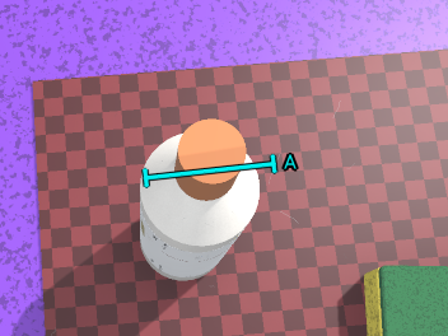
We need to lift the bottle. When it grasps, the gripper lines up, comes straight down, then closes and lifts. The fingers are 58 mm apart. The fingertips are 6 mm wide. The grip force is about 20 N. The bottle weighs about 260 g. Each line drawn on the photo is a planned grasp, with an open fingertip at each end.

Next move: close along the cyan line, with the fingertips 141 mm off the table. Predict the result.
It's held firmly, and lifts cleanly.
